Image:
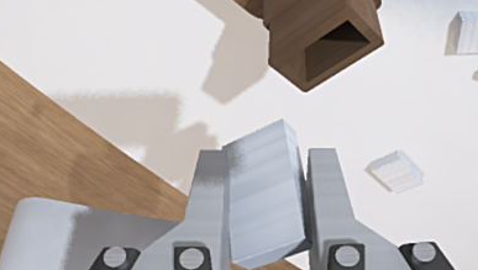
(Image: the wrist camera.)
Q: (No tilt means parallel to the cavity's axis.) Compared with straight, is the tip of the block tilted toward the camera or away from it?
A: The tip is tilted 3° toward the camera.
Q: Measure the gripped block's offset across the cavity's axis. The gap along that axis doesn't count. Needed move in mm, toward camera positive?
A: 17.7 mm
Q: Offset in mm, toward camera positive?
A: -17.7 mm
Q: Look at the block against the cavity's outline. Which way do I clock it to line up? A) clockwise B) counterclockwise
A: B
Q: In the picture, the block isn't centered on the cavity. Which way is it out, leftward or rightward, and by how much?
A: Leftward, 17.6 mm
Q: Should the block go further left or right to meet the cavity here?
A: right
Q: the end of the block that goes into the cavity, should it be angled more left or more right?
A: right
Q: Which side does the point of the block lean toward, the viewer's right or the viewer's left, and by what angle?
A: The viewer's left, 8°
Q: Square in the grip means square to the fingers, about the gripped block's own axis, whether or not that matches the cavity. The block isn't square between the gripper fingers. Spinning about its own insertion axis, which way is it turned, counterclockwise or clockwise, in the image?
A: counterclockwise
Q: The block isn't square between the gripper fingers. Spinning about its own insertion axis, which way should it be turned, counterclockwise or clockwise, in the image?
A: clockwise
